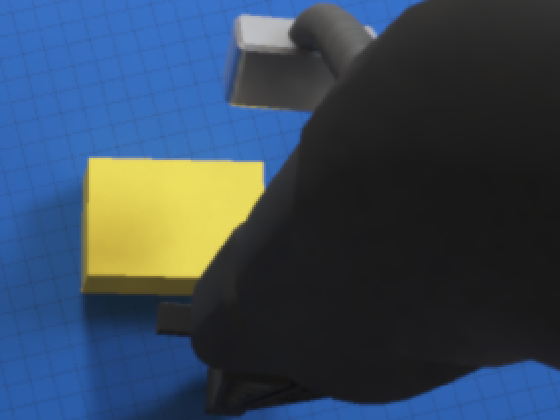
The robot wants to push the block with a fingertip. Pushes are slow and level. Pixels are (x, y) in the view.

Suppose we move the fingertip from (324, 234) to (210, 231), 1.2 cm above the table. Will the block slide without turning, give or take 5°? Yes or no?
Yes
